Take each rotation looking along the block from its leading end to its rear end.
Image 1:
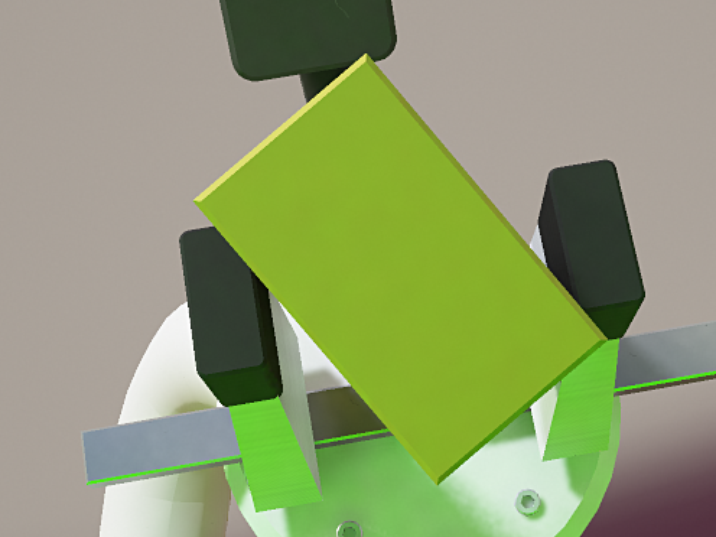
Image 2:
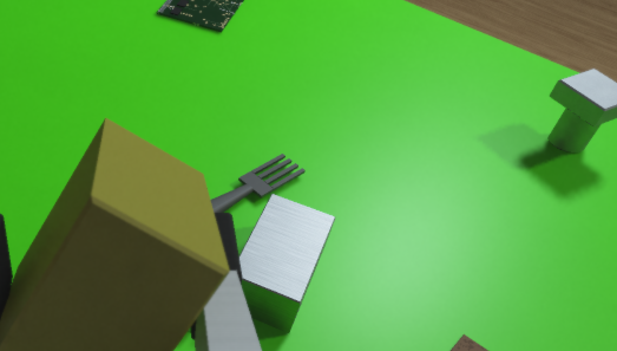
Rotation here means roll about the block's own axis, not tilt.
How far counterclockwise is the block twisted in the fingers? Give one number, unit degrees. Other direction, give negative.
+31
